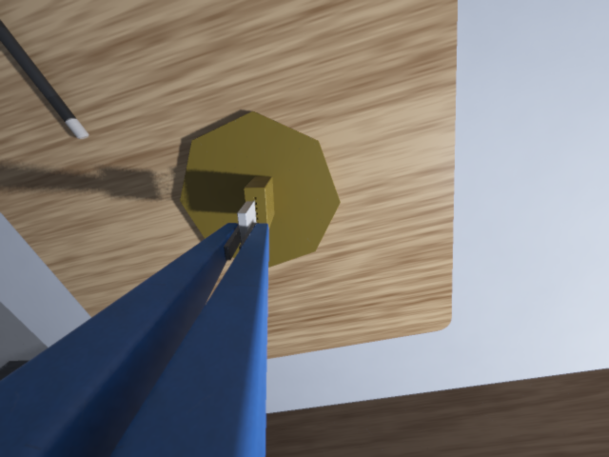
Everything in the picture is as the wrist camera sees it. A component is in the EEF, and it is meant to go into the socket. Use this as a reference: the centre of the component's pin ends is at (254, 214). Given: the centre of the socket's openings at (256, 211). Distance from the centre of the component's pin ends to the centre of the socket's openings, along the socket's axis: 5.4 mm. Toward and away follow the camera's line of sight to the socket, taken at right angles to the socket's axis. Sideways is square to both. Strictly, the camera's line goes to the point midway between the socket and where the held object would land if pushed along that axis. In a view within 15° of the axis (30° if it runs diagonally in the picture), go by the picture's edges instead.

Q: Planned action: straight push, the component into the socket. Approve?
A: Yes. It's lined up and straight, so slide it straight in.

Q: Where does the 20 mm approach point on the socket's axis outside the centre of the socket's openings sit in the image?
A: (249, 223)

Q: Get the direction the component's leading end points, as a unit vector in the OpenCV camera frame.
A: [0.01, -0.42, 0.91]

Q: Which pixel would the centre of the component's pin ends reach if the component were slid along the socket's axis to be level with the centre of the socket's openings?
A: (256, 211)

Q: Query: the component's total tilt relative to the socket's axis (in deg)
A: 0 degrees

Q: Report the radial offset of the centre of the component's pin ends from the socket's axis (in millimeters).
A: 0.1 mm
